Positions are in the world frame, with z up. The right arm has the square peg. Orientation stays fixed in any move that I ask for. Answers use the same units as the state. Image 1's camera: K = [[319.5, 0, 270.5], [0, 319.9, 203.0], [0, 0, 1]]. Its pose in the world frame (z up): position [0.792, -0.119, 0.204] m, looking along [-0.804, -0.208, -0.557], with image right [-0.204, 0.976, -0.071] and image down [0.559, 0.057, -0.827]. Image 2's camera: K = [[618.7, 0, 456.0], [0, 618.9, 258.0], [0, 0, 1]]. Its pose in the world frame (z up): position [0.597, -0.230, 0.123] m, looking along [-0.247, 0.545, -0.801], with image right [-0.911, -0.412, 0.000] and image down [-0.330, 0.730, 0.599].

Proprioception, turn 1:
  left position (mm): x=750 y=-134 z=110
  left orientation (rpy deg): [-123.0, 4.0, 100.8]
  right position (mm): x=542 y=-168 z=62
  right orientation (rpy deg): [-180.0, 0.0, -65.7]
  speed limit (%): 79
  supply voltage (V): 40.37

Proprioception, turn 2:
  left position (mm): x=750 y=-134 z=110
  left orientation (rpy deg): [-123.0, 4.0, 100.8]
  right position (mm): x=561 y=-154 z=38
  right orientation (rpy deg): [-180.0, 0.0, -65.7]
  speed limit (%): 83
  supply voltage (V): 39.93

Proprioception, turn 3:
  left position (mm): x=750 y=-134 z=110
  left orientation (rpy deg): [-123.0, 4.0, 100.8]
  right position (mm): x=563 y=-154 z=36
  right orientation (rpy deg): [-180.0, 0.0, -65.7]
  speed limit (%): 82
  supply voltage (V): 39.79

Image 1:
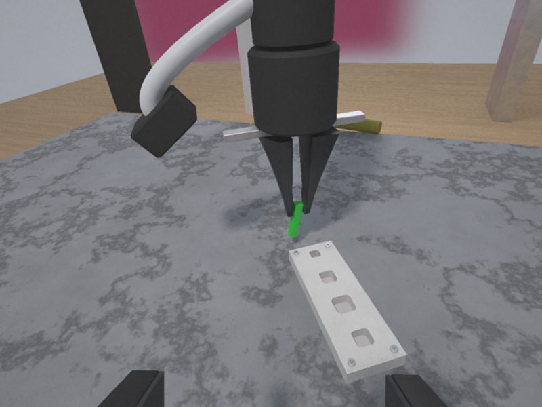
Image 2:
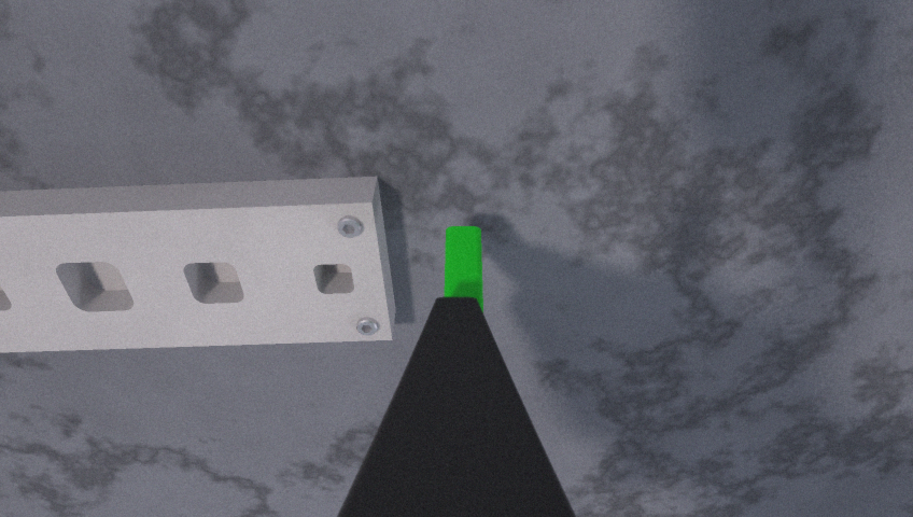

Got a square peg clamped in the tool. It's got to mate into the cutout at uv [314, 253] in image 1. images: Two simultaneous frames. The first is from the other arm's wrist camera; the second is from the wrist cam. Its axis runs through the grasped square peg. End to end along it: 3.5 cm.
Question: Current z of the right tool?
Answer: 36
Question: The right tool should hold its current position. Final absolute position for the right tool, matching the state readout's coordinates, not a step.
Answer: x=563 y=-154 z=36
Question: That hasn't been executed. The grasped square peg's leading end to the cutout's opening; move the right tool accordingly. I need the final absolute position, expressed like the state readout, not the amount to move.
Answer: x=585 y=-131 z=35
